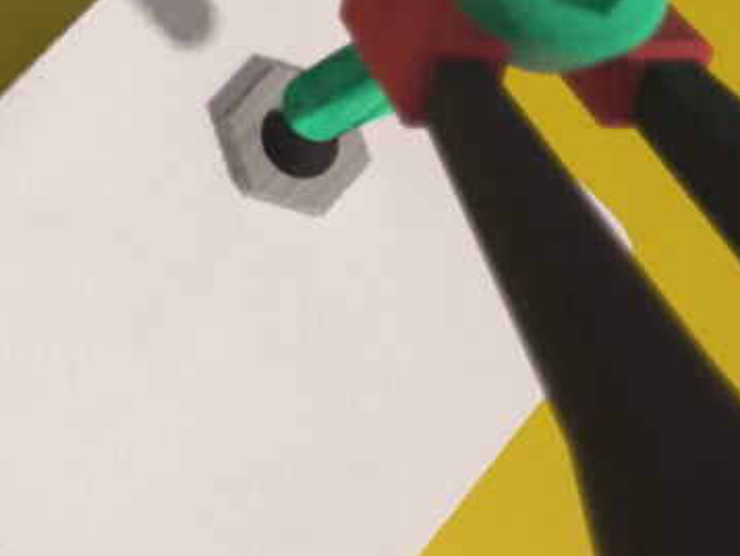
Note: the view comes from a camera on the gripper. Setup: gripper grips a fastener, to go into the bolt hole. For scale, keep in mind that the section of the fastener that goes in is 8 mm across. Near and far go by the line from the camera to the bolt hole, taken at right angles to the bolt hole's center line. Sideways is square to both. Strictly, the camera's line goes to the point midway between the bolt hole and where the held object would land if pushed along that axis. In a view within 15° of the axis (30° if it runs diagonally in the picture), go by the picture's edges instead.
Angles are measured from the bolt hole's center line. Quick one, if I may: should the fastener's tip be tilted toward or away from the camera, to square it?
Toward
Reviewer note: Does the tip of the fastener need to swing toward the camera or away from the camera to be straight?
The tip needs to swing 4.5° toward the camera.
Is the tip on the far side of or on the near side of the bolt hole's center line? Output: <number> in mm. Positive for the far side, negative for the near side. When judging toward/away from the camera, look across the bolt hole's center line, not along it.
-2
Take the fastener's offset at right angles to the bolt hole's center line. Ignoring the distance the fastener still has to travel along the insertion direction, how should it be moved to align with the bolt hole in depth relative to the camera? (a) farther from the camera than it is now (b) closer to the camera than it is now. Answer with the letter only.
a
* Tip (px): (316, 105)
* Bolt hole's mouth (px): (299, 138)
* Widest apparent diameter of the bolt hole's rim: 84 px
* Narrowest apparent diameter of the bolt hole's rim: 75 px
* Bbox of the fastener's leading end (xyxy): [281, 71, 351, 140]
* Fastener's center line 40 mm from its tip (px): (479, 22)
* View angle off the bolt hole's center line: 24.6°
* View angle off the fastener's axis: 21.3°
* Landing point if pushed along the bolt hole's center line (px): (275, 123)
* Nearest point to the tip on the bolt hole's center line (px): (342, 122)
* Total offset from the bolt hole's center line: 3 mm
